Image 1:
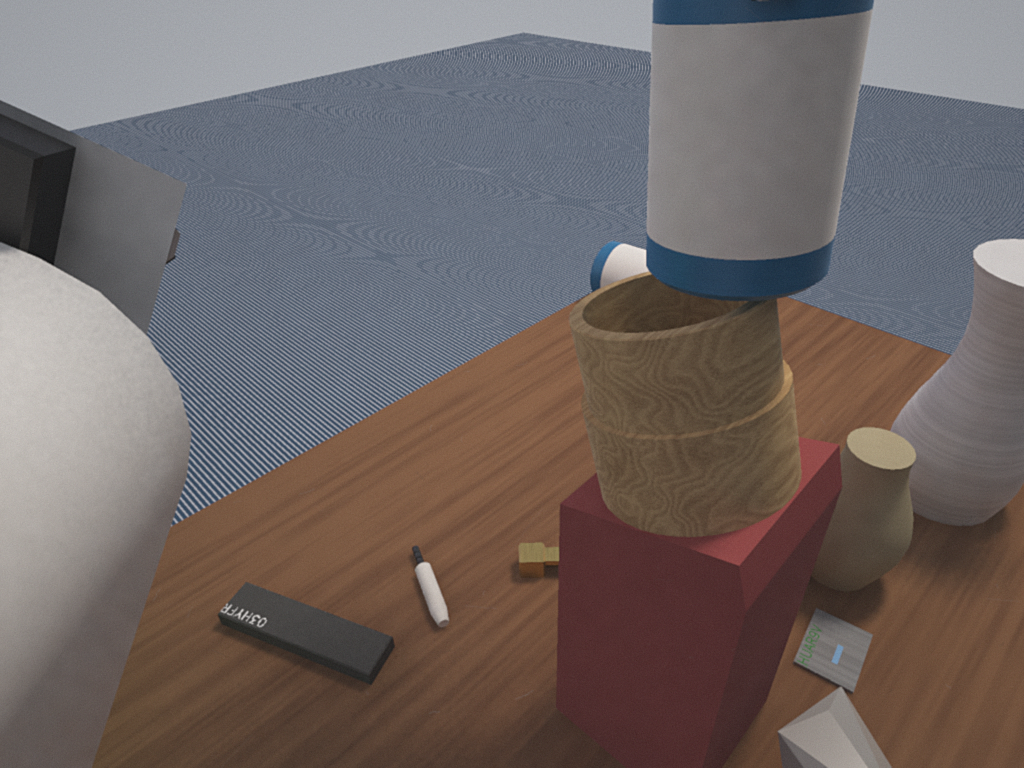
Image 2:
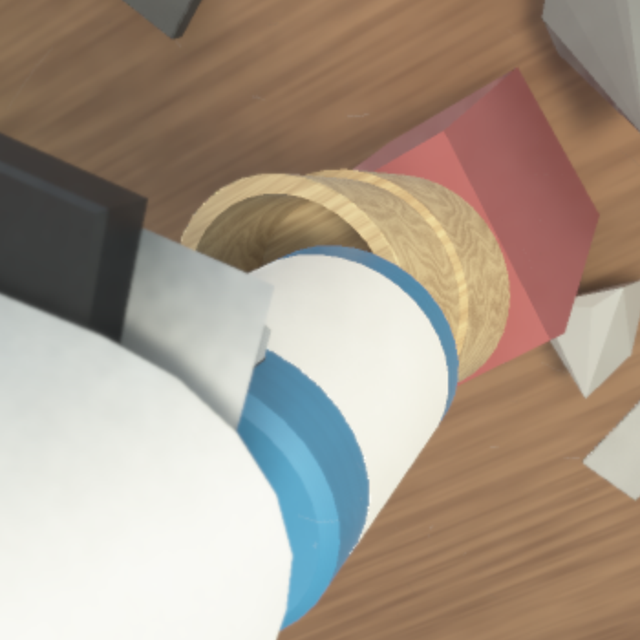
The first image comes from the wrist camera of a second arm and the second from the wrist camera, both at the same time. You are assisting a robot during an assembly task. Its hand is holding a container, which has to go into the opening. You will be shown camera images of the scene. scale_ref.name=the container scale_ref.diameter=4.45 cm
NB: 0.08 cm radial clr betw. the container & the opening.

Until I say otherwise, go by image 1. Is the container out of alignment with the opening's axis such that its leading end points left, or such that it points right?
Left
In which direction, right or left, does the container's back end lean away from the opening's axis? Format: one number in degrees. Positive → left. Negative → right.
-11
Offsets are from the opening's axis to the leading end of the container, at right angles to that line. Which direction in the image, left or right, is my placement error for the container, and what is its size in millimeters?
Right, 17.4 mm
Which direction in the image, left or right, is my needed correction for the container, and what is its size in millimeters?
Left, 17.4 mm
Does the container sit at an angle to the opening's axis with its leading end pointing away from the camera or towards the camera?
Away
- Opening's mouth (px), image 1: [667, 297]
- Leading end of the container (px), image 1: [733, 269]
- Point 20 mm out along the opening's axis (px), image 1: [655, 223]
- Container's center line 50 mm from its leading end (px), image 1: [753, 55]
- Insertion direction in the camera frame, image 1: [0.24, 0.88, 0.40]
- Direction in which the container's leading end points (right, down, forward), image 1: [0.07, 0.86, 0.50]
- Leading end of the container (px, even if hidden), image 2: [353, 352]
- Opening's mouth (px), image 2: [291, 308]
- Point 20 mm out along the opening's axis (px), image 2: [231, 319]
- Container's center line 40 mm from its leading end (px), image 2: [270, 426]
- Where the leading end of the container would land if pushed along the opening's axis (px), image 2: [363, 349]
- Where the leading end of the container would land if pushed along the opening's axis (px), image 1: [735, 284]
